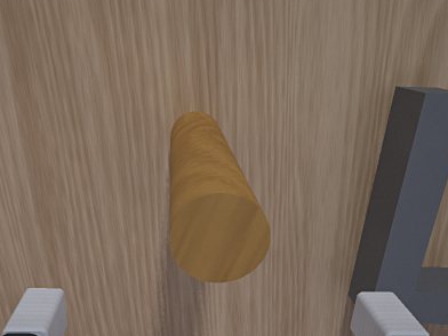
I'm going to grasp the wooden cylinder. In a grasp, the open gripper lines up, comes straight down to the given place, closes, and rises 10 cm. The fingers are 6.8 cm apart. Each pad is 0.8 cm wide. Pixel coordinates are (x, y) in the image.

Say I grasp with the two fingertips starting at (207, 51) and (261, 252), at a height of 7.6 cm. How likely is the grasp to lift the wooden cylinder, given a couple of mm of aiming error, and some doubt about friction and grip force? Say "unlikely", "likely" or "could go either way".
could go either way
